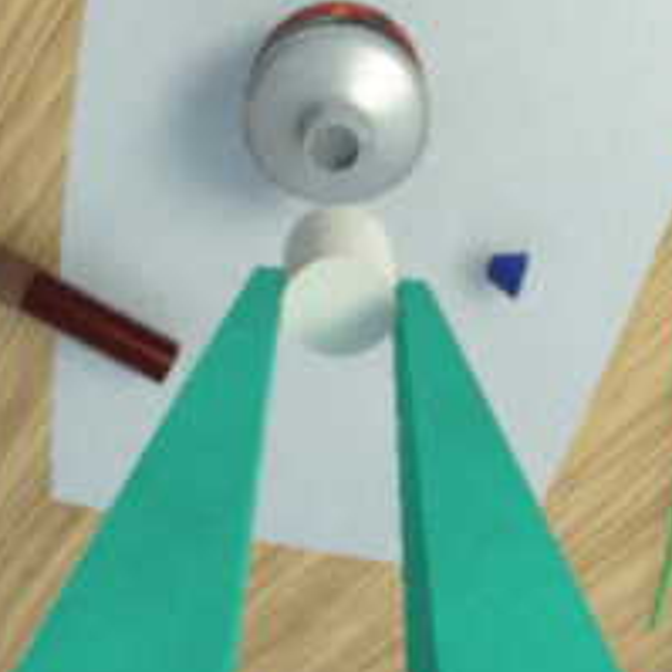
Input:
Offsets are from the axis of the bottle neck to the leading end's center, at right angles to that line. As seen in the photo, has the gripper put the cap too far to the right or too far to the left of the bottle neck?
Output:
It has put it too far to the right.

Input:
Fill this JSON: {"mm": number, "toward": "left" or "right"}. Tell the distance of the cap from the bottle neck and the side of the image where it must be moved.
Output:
{"mm": 2.2, "toward": "left"}

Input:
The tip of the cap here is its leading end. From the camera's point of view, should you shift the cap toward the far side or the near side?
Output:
The far side
